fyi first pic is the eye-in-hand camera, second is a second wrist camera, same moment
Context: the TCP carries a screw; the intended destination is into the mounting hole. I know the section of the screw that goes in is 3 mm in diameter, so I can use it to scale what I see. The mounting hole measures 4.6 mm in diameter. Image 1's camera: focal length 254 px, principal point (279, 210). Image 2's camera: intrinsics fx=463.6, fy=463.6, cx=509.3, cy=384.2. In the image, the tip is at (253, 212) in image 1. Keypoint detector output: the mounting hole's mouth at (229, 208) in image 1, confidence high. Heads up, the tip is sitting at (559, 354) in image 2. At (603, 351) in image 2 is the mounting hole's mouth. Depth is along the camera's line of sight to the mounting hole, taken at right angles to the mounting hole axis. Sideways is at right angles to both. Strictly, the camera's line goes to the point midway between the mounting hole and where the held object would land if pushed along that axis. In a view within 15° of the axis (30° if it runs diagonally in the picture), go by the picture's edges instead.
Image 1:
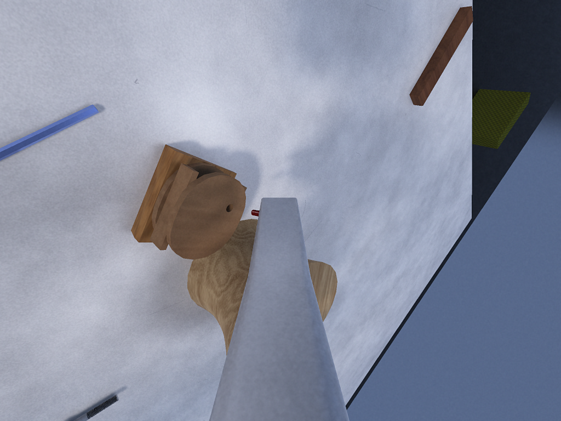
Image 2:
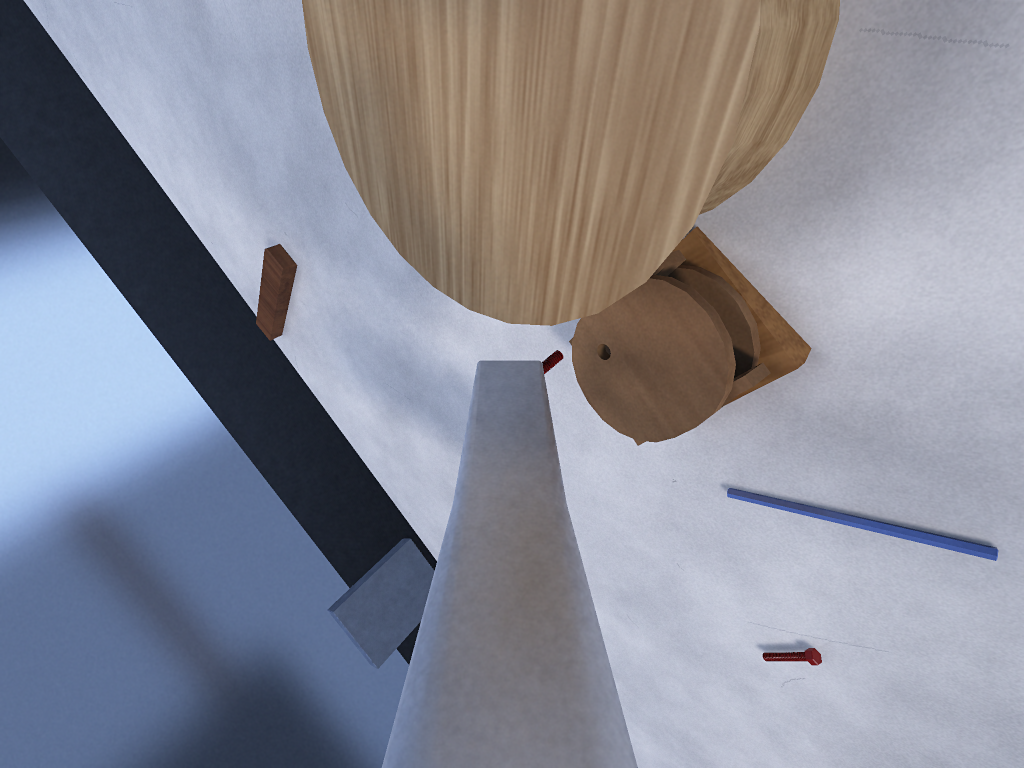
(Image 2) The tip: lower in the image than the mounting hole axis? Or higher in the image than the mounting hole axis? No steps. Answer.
higher
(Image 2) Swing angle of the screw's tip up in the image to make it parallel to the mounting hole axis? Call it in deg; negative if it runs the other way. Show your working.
Tip at (559, 354)
10 mm back along its center line: (533, 376)
If it were straight, that would be at (533, 366)
The difference has a component of 9.5 px down in the image
At about 3.93 px/mm, that's 9.5 / 3.93 = 2.4 mm
Its rear end leans asin(2.4 / 10) = 14° that way, so its tip points up in the image
So: -14
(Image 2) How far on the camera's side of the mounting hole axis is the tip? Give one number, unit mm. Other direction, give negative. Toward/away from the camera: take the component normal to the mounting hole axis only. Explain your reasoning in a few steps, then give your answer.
Image 2: tip at (559, 354), mounting hole at (603, 351)
Image 1: tip at (253, 212), mounting hole at (229, 208)
Let g be the gap along the axis, d the offset away from image 2's camera, and s the offset downward in image 2
s ≈ -4.2 mm
In image 2 it looks 10.5 mm out along the axis: 0.67 g + 0.75 d + 0.02 s = 10.5
In image 1 it looks -4.8 mm across the axis (down is positive): -1.0 d + 0.06 s = -4.8
Solving: g = 10.7 mm, d = 4.5 mm
So: -4.5
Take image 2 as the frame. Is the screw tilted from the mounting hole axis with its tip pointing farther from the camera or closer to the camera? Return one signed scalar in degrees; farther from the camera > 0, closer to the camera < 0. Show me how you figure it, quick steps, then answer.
If it were straight, the screw would be seen about 47° from end-on
It's seen about 63° from end-on
Its rear end leans 63 - 47 = 16° farther from the camera, so its tip points closer to the camera
So: -16
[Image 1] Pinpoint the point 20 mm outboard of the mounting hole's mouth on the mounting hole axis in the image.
(256, 226)
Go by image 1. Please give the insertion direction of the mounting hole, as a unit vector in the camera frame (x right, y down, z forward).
[-0.74, -0.44, 0.51]
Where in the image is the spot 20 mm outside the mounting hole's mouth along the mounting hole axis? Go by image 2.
(553, 375)
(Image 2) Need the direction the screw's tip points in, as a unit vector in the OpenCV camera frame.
[0.73, -0.59, 0.35]
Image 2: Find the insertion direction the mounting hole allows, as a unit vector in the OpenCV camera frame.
[0.74, -0.33, 0.59]
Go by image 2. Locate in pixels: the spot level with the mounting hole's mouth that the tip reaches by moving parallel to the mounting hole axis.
(586, 343)
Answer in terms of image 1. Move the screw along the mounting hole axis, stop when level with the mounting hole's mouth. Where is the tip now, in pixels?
(239, 203)
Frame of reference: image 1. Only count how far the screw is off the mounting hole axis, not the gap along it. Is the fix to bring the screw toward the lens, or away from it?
Toward the lens, 4.0 mm.
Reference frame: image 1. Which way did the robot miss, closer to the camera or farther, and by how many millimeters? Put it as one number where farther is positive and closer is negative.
+4.0 mm
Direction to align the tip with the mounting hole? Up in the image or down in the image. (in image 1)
down
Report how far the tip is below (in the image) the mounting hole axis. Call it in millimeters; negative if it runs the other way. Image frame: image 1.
-4.7
